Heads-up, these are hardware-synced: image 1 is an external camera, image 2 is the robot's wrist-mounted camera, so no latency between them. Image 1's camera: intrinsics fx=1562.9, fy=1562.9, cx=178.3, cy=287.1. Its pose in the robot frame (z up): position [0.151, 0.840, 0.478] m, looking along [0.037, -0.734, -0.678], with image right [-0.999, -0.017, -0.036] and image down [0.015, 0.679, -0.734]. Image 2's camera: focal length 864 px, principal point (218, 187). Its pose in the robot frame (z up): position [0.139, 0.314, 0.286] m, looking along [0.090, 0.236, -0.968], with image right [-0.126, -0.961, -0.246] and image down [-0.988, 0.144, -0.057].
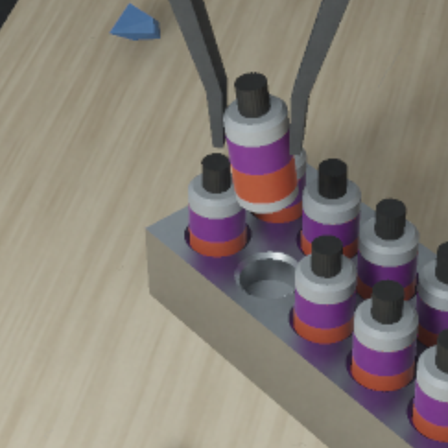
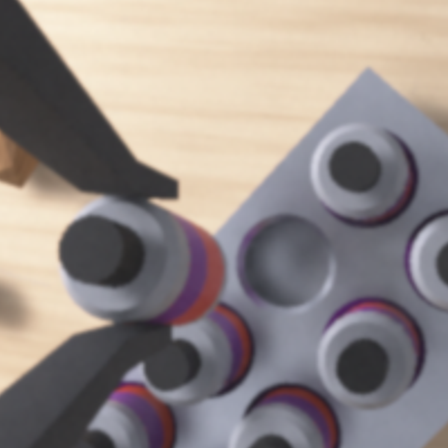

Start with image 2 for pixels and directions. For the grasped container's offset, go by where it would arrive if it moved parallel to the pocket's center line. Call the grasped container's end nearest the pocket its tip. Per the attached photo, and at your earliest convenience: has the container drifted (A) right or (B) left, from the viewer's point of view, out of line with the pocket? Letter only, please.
B

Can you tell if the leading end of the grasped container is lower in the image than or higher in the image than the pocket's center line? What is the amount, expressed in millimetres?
1 mm lower

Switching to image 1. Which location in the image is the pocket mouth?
(269, 275)

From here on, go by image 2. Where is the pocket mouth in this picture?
(285, 264)

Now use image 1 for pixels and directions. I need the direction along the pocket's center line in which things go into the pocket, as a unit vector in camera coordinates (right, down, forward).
[0.04, 0.73, 0.68]

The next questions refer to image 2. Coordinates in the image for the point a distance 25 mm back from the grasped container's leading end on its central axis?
(144, 264)

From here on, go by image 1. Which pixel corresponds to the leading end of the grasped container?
(267, 196)

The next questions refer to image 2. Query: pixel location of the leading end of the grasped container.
(179, 274)

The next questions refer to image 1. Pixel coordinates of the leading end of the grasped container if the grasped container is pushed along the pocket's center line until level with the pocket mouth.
(267, 300)

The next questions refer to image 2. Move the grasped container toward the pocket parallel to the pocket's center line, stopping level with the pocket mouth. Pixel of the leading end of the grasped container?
(233, 266)

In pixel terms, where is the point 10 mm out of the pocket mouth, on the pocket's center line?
(278, 265)

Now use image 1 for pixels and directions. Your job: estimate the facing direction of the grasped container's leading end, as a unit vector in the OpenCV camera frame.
[0.15, 0.74, 0.66]

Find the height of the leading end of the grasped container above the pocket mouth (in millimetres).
55

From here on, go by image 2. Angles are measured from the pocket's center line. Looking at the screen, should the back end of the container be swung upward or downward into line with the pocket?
downward
